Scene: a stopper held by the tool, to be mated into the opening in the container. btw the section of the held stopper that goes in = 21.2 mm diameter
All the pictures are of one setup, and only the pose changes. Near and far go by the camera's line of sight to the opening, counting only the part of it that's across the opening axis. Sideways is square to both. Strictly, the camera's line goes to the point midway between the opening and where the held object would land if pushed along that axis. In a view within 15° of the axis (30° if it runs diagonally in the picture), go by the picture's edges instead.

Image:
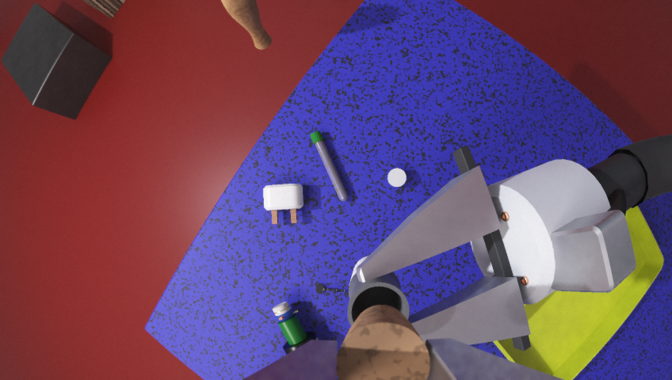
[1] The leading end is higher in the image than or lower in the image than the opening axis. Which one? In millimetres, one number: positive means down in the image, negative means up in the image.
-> 0
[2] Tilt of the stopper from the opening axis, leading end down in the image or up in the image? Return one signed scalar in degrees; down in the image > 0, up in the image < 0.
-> +2
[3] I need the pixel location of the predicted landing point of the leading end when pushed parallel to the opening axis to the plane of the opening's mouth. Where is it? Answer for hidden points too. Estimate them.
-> (378, 313)

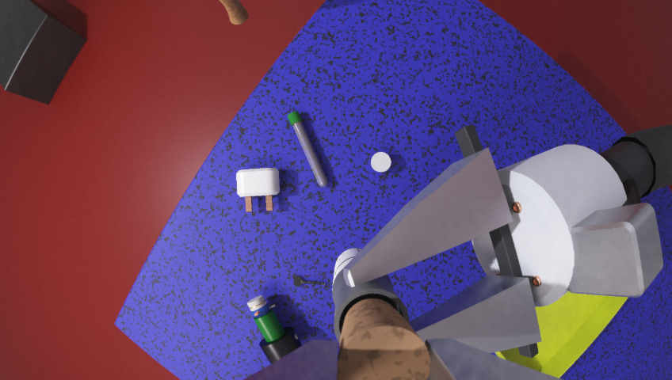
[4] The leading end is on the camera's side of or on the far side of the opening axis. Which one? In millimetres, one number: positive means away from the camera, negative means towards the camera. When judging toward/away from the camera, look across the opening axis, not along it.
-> 0
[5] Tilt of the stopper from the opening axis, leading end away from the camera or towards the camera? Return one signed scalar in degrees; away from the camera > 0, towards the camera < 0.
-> 0
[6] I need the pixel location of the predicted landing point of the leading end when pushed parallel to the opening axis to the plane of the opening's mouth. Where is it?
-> (371, 324)

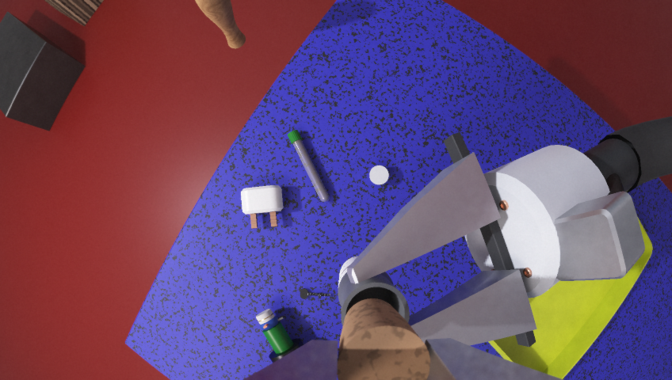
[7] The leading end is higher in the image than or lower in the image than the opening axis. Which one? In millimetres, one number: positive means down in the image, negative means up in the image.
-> 0
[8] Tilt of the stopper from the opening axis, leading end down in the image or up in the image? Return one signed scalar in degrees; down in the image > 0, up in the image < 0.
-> -3
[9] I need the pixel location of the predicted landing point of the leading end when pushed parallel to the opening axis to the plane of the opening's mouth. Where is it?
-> (368, 316)

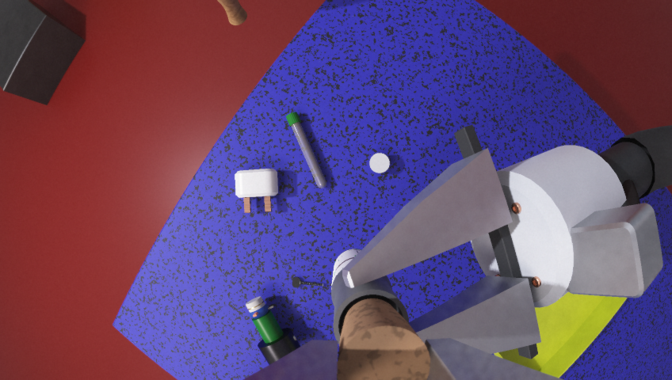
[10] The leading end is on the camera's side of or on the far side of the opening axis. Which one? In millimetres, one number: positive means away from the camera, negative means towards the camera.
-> 0
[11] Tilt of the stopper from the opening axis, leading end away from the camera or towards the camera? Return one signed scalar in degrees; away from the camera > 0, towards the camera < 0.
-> 0
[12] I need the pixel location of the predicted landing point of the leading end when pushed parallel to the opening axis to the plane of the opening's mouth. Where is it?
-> (371, 324)

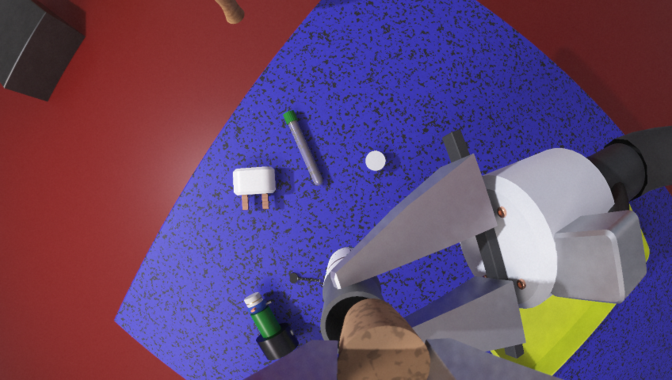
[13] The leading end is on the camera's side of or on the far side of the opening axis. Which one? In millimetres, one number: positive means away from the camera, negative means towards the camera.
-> -1
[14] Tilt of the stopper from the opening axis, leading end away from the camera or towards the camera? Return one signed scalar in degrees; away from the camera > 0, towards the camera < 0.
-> +1
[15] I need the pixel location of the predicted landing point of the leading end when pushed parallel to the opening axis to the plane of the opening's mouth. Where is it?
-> (370, 319)

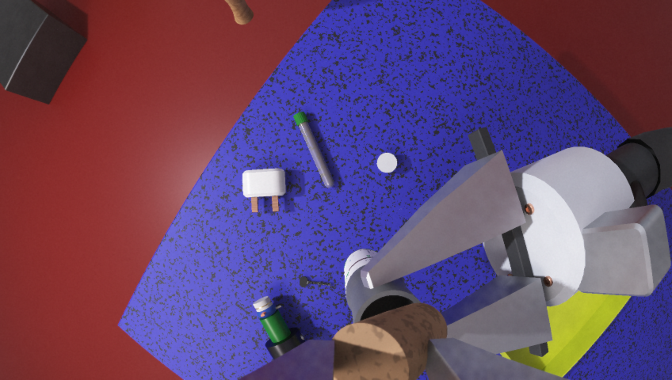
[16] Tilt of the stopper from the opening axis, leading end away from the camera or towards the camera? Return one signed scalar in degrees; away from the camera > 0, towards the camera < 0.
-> +21
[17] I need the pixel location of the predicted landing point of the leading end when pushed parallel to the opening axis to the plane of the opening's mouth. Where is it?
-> (416, 324)

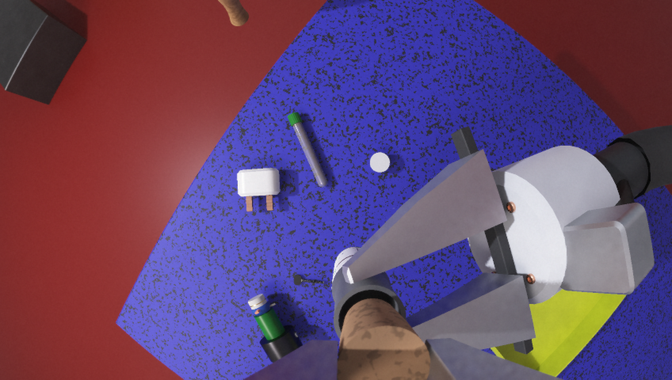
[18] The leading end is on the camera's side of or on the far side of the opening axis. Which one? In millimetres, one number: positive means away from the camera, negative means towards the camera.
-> 0
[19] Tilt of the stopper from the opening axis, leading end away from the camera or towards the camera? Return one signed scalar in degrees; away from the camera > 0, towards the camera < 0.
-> 0
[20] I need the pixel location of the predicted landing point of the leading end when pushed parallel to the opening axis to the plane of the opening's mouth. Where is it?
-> (370, 320)

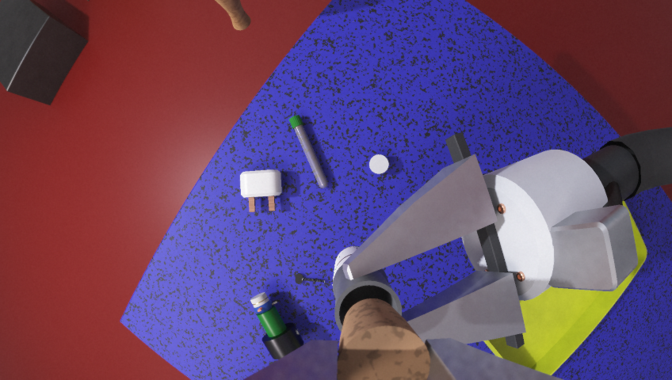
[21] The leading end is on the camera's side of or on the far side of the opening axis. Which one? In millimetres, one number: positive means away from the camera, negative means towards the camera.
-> 0
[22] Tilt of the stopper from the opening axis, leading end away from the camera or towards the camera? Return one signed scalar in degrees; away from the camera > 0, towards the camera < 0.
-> 0
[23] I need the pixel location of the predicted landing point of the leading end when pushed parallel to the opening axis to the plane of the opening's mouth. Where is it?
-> (367, 312)
